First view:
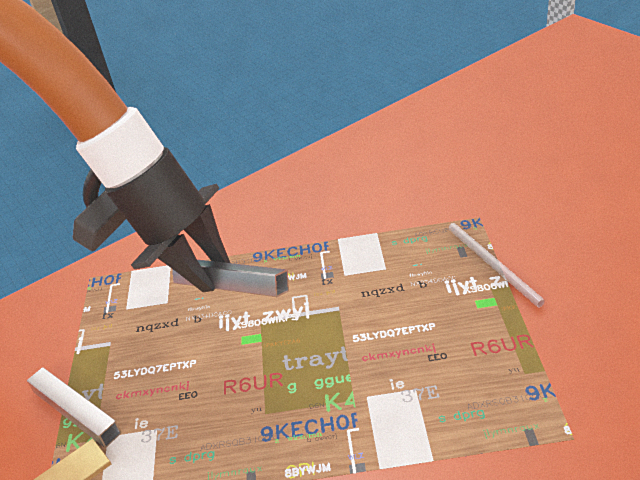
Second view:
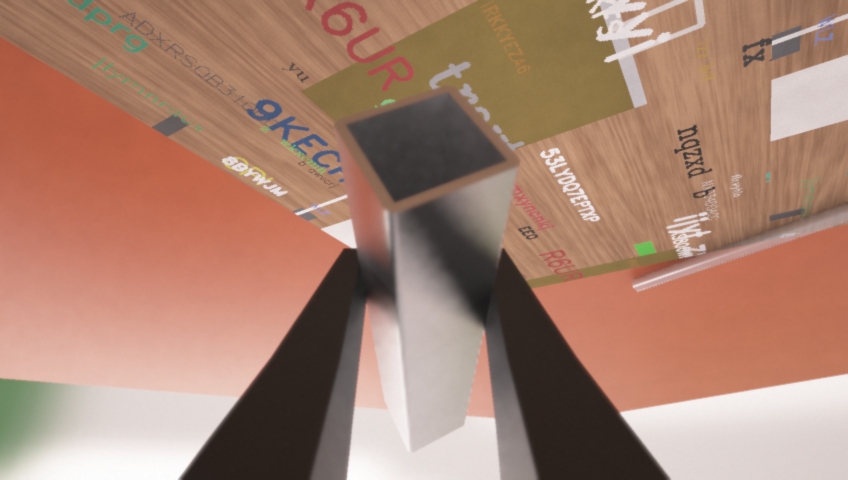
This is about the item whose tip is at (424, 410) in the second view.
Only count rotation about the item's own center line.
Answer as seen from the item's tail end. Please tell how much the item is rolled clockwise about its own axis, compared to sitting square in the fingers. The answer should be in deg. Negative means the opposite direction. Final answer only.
-27

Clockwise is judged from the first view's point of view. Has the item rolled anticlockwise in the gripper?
no

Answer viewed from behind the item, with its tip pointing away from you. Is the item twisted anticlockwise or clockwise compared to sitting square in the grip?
anticlockwise
